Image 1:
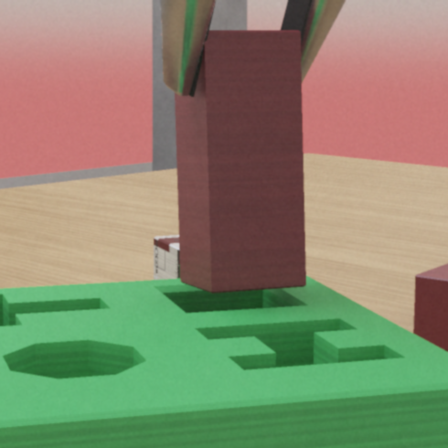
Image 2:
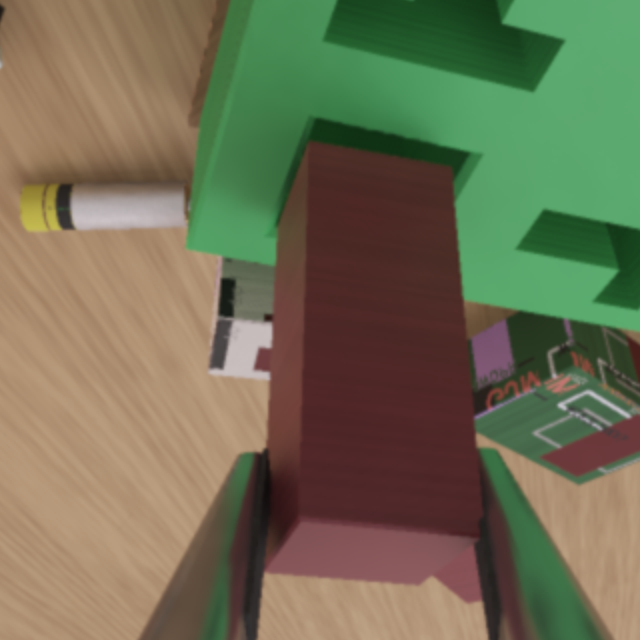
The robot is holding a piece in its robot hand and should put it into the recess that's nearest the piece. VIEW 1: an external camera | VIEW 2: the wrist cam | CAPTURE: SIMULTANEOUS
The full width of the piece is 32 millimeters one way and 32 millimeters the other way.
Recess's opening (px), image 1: (228, 295)
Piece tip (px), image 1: (241, 284)
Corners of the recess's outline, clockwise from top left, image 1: (160, 287), (262, 281), (300, 304), (190, 311)
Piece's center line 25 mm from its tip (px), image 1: (239, 208)
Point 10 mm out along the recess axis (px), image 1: (229, 265)
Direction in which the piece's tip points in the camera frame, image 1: [0.03, 1.00, 0.08]
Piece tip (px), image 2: (360, 197)
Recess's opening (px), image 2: (368, 197)
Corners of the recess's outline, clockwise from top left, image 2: (315, 123), (472, 158), (413, 259), (273, 232)
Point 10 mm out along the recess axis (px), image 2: (370, 228)
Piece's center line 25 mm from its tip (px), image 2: (361, 289)
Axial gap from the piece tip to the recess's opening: 4.1 mm
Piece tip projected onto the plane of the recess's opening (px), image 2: (359, 184)
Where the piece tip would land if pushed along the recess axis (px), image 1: (241, 297)

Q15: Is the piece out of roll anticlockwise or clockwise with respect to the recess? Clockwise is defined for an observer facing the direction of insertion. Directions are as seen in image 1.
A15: Anticlockwise

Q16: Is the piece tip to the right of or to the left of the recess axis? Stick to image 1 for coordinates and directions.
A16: Right

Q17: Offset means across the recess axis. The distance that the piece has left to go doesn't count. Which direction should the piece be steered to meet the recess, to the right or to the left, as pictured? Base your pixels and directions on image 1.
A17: It should be steered to the left.

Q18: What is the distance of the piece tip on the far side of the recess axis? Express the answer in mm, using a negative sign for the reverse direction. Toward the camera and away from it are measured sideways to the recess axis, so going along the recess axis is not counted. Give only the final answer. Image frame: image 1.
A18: -2.3

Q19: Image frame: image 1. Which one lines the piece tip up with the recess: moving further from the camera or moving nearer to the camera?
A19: Further

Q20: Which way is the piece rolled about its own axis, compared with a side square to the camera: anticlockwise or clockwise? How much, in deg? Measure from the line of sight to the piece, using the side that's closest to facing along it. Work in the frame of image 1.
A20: 20° anticlockwise

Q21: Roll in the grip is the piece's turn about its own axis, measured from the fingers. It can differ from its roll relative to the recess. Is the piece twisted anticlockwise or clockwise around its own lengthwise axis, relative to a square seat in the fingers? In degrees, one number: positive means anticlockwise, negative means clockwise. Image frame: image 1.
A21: -17

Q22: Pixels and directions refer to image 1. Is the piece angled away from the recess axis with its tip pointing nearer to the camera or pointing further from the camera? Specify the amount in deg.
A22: 5° nearer

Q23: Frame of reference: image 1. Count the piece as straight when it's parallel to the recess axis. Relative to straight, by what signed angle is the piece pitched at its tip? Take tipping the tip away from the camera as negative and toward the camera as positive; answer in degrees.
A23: +5°
